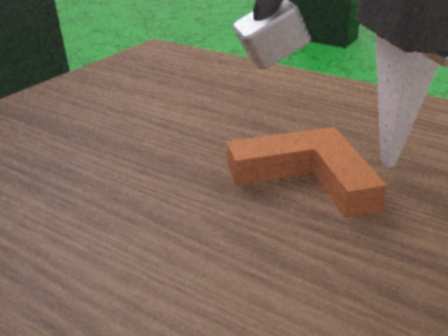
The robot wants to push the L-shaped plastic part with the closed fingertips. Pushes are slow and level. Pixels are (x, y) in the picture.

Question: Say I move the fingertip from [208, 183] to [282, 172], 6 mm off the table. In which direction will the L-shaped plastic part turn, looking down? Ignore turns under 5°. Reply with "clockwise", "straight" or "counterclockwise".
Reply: straight
